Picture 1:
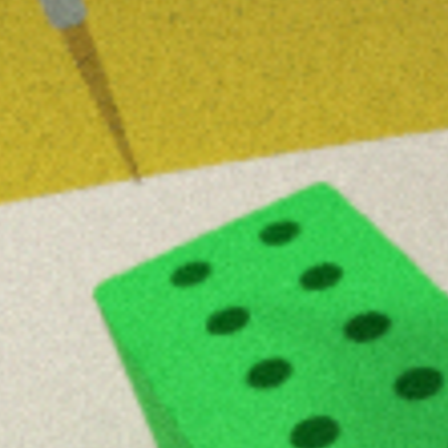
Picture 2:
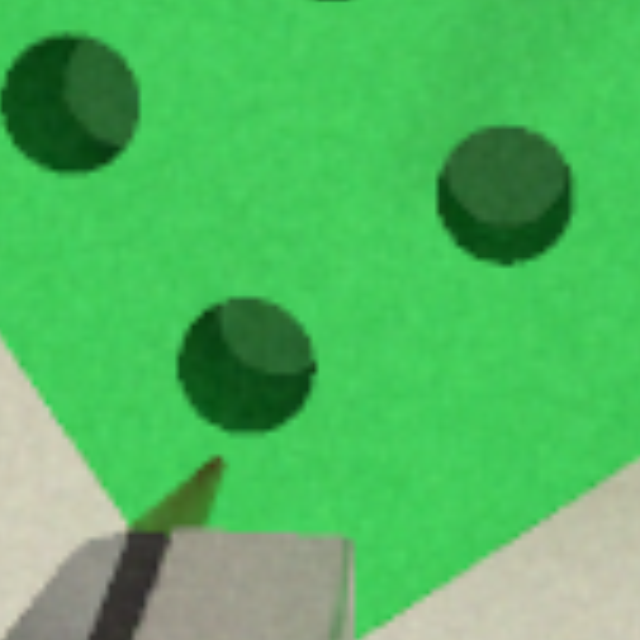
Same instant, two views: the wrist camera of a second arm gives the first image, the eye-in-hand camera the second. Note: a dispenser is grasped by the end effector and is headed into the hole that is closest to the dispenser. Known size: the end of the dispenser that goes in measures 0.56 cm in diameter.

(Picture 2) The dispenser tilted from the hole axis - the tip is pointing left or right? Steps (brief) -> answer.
Tip at [217, 464]
10 mm back along its center line: [195, 496]
If it were straight, that would be at [204, 487]
The difference has a component of 9.3 px left
At about 17.21 px/mm, that's 9.3 / 17.21 = 0.5 mm
Its back end leans asin(0.5 / 10) = 3° that way, so its tip points right
=> right
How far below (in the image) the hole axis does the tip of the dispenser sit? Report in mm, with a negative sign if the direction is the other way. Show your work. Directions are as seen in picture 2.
Tip at [217, 464], hole at [246, 366]
Gap along the axis ≈ 22.6 mm
Pushed straight in, it lands at [243, 419]
Its miss has a component of 53.5 px down in the image
Scale that way ≈ 15.01 px/mm
Offset = 53.5 / 15.01 = 3.6 mm
=> 3.6
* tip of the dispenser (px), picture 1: [140, 185]
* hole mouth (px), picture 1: [191, 274]
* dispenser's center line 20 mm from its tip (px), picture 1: [103, 98]
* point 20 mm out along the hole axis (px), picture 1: [161, 194]
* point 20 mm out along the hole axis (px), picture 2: [223, 401]
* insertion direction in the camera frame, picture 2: [-0.01, -0.19, 0.98]
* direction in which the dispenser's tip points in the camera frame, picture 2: [0.04, -0.24, 0.97]
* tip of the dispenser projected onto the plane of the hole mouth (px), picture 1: [174, 275]
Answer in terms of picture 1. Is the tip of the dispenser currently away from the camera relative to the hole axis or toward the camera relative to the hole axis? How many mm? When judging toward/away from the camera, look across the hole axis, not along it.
1.6 mm away
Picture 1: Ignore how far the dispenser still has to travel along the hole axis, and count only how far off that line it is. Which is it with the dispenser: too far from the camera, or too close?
Too far from the camera, 1.6 mm.
